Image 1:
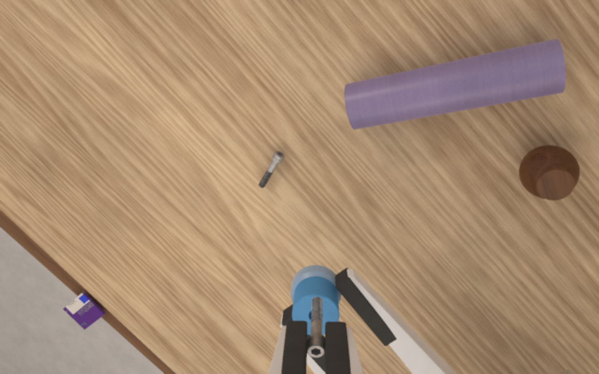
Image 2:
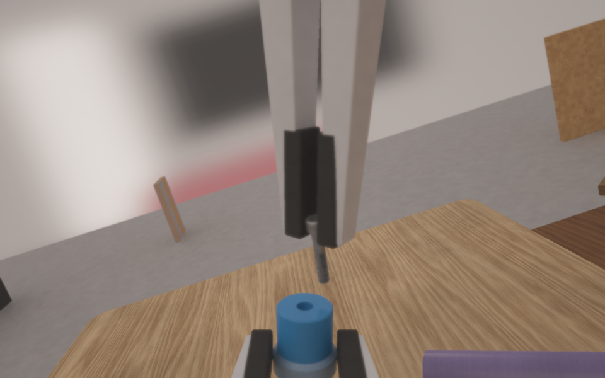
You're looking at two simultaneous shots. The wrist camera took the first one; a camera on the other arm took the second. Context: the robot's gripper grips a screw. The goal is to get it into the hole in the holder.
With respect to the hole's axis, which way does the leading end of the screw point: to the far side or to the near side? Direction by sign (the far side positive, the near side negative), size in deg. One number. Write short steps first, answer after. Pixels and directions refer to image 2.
Leading end at (323, 280)
20 mm back along its center line: (316, 229)
If it were straight, that would be at (324, 224)
The difference has a component of 3.4 px to the near side
At about 1.07 px/mm, that's 3.4 / 1.07 = 3.2 mm
Its tail end leans asin(3.2 / 20) = 9° that way, so its leading end points to the far side
Final answer: 9
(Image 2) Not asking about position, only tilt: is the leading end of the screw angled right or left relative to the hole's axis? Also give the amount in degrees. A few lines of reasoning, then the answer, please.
Leading end at (323, 280)
20 mm back along its center line: (316, 229)
If it were straight, that would be at (324, 224)
The difference has a component of 8.3 px left
At about 3.09 px/mm, that's 8.3 / 3.09 = 2.7 mm
Its tail end leans asin(2.7 / 20) = 8° that way, so its leading end points right
Final answer: 8° right
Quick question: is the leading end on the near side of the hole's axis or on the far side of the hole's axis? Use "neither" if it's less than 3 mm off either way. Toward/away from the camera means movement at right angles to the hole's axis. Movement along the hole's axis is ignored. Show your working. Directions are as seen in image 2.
Image 2: leading end at (323, 280), hole at (304, 306)
Image 1: leading end at (317, 300), hole at (315, 315)
Let g be the gap along the axis, d the offset away from image 2's camera, and s the offset to the right in image 2
s ≈ 6.3 mm
In image 2 it looks 8.4 mm out along the axis: 0.87 g + 0.5 d - 0.01 s = 8.4
In image 1 it looks -5.5 mm out along the axis: 0.53 g - 0.68 d - 0.5 s = -5.5
Solving: g = 5.3 mm, d = 7.6 mm
Final answer: Far side
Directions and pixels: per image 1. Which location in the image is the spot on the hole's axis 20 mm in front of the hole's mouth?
(315, 347)
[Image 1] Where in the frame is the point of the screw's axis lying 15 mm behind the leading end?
(316, 330)
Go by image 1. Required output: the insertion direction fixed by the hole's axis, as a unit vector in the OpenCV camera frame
[0.04, -0.28, 0.96]
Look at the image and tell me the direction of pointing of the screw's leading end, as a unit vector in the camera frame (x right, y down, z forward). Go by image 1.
[0.05, -0.48, 0.88]
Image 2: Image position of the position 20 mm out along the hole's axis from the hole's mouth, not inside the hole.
(304, 249)
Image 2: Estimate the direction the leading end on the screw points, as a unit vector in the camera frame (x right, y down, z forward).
[0.14, 0.90, 0.41]
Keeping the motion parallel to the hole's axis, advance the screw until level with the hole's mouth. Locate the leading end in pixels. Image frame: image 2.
(323, 294)
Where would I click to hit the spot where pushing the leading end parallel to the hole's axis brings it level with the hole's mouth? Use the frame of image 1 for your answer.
(317, 293)
